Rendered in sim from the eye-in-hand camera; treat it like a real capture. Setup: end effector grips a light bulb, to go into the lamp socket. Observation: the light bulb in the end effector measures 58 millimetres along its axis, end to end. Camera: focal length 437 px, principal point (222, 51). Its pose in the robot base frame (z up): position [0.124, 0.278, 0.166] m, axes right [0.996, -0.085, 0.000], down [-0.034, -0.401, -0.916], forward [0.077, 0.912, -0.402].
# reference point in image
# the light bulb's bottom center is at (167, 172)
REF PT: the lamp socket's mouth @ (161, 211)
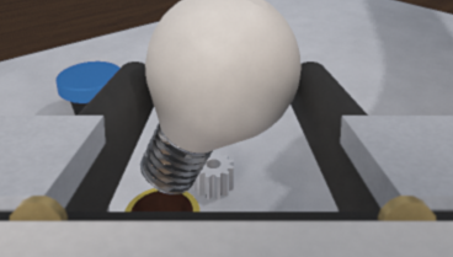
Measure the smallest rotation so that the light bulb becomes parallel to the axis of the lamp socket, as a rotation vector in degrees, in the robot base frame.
[-7, -24, 0]
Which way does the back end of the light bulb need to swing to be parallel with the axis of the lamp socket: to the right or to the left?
Left
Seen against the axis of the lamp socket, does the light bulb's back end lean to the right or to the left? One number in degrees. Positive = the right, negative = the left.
23.2
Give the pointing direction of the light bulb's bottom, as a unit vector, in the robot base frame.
[-0.40, 0.11, -0.91]
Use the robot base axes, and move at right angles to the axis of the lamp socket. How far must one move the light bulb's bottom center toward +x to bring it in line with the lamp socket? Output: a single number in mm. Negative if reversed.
-1.9
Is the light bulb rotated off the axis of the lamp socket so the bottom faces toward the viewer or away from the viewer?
Away
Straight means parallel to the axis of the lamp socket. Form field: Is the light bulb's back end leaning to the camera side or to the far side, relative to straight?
The back end leans 9.1° to the camera side.
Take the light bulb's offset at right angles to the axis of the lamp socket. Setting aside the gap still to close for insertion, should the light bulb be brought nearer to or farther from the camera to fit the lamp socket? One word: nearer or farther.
nearer
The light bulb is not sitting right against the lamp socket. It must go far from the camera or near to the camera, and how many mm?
Near to the camera, by 3.9 mm.
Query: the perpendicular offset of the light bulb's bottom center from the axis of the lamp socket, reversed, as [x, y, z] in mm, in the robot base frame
[-1.9, -4.0, 0.0]
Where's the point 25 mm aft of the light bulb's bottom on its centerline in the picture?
(201, 107)
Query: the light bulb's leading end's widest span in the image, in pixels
53
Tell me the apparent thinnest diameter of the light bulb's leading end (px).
38
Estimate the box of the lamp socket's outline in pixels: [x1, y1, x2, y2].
[130, 190, 193, 235]
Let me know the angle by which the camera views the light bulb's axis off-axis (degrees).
47.3
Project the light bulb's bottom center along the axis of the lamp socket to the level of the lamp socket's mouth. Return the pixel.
(168, 201)
